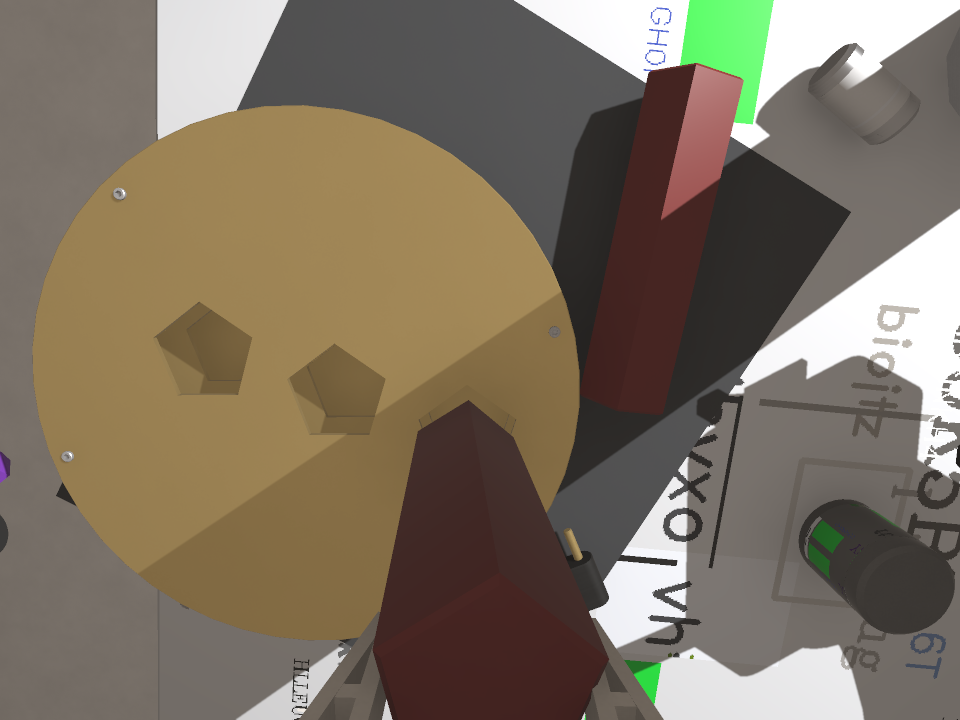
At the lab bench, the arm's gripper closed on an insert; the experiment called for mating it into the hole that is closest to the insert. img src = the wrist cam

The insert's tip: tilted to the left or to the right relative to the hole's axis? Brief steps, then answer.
Tip at (464, 448)
50 mm back along its center line: (469, 492)
If it were straight, that would be at (459, 501)
The difference has a component of 9.1 px to the right
At about 3.22 px/mm, that's 9.1 / 3.22 = 2.8 mm
Its tail end leans asin(2.8 / 50) = 3° that way, so its tip points to the left
So: Left

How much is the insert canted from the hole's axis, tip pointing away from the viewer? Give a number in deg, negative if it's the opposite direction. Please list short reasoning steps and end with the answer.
If it were straight, the insert would be seen about 19° from end-on
It's seen about 16° from end-on
Its tail end leans 19 - 16 = 3° toward the viewer, so its tip points away from the viewer
So: 3

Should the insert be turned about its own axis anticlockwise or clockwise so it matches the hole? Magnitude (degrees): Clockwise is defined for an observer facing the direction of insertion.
5° anticlockwise

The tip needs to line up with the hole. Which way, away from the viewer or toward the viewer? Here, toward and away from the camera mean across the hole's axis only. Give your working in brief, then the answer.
Tip at (464, 448), hole at (467, 434)
Gap along the axis ≈ 9.1 mm
Pushed straight in, it lands at (465, 441)
Its miss has a component of 6.6 px away from the viewer
Scale that way ≈ 2.34 px/mm
Offset = 6.6 / 2.34 = 2.8 mm
So: Toward
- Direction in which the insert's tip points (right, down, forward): [-0.05, -0.12, 0.99]
